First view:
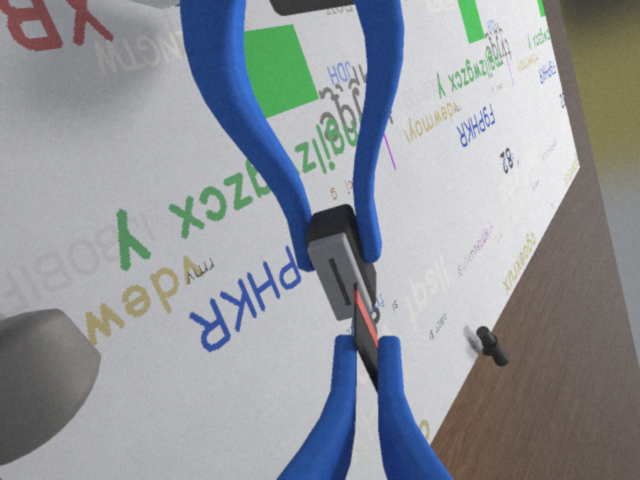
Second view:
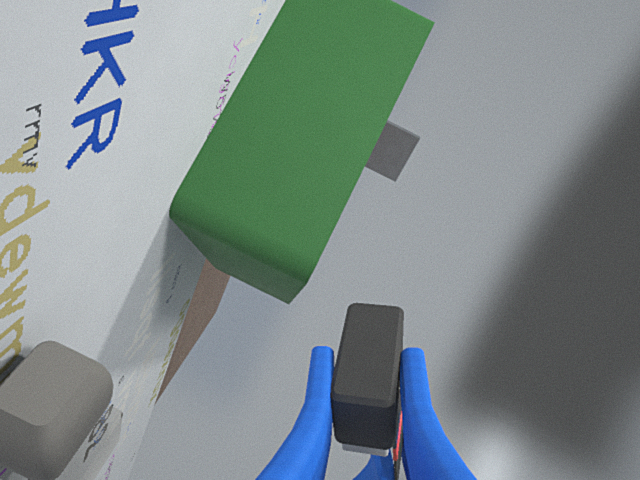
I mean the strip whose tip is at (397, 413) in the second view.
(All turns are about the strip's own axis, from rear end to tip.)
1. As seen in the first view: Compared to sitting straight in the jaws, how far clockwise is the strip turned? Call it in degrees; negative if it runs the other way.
-20
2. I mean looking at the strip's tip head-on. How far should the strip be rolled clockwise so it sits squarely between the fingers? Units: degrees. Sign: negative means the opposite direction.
-20
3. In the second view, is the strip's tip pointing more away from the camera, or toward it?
Toward
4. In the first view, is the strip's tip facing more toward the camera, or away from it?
Away
